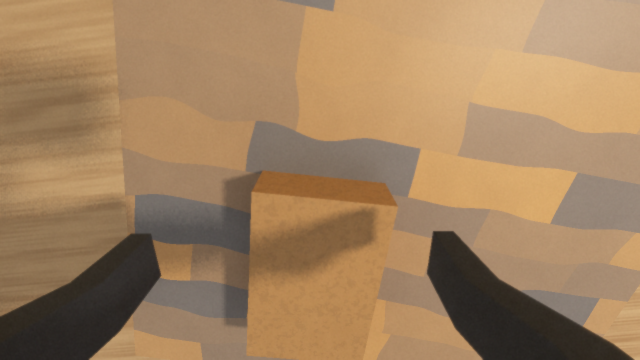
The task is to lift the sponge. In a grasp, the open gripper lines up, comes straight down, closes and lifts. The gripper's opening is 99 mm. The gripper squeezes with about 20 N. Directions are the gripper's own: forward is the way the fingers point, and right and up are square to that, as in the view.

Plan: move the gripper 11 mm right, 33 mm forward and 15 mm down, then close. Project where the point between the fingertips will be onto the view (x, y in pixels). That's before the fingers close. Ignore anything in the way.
[322, 239]

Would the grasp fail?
No.

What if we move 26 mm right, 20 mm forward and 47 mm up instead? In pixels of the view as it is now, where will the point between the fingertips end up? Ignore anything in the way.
[362, 114]

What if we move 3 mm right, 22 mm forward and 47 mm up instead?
[299, 113]

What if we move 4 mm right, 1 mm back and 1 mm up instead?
[304, 252]

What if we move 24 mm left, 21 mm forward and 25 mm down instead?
[246, 273]
